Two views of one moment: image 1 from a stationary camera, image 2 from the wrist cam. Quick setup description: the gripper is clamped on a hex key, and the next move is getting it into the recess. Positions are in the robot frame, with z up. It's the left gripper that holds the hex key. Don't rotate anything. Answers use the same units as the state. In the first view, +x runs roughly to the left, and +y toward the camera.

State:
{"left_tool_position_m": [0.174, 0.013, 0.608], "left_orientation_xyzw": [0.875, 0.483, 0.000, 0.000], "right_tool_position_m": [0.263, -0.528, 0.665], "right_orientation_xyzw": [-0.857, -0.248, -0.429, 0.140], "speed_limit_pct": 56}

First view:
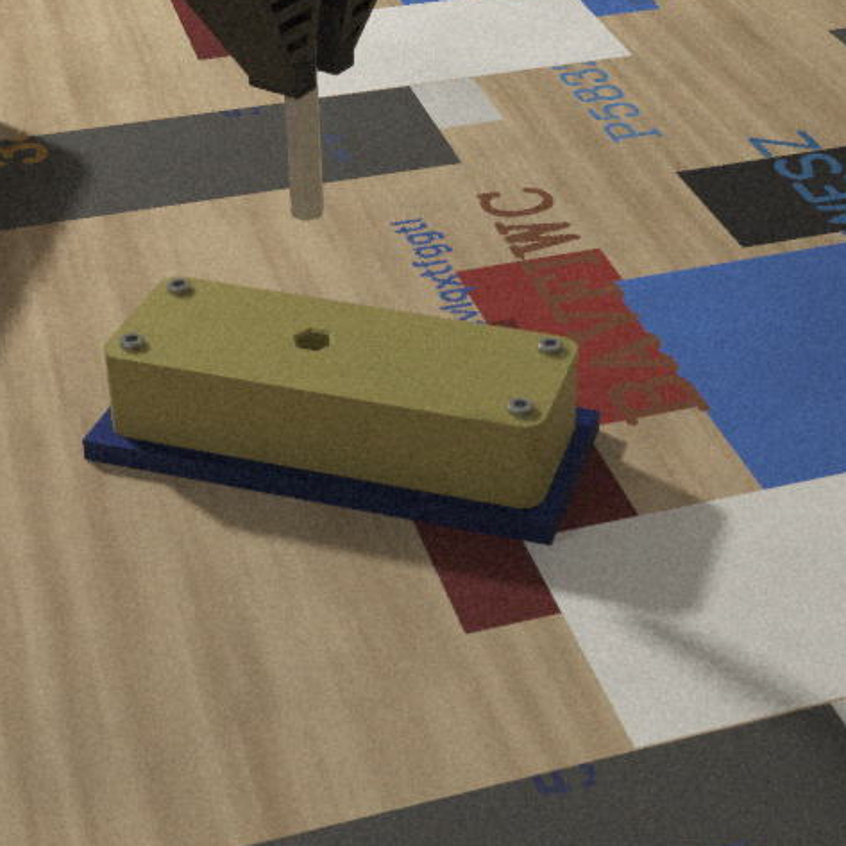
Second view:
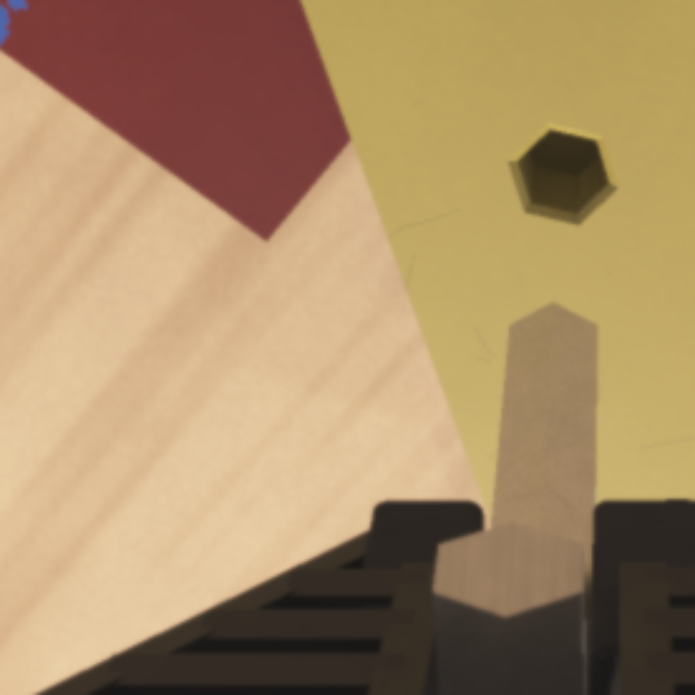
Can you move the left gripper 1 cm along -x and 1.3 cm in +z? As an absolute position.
[0.164, 0.013, 0.621]
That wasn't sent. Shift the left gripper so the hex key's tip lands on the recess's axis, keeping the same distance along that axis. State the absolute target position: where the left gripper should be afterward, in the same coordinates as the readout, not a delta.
[0.174, 0.013, 0.608]
